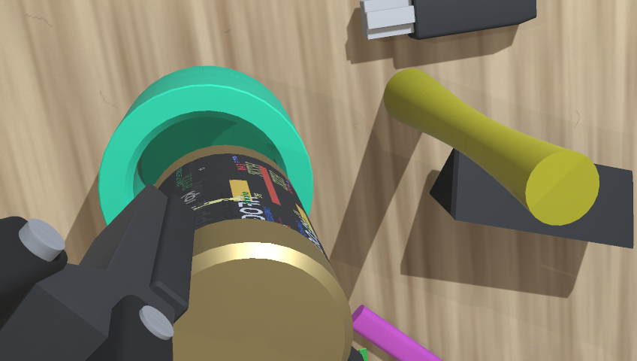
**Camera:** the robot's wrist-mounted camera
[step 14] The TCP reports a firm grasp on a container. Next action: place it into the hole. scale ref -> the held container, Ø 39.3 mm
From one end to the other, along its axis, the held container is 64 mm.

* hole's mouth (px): (208,190)
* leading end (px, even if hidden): (223,215)
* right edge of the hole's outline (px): (281,190)
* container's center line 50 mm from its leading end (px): (240,310)
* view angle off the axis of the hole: 17 deg
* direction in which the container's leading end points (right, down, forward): [-0.19, -0.32, 0.93]
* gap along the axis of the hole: 11 mm
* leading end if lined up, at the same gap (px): (207,202)
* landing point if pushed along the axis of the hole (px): (222,202)

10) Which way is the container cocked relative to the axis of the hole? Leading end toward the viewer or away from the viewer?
toward

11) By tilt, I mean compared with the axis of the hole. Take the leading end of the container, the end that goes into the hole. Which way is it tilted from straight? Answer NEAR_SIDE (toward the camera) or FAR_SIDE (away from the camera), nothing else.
NEAR_SIDE

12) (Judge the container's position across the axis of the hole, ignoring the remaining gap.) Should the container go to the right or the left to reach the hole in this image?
The left

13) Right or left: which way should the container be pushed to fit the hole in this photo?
It should be pushed to the left.

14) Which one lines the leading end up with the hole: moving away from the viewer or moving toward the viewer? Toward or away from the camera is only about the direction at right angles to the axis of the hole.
toward

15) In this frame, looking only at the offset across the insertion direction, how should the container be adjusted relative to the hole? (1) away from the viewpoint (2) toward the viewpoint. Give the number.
2

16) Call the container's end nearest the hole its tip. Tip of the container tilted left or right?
Left

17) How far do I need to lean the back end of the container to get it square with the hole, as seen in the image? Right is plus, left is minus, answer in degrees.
-3°
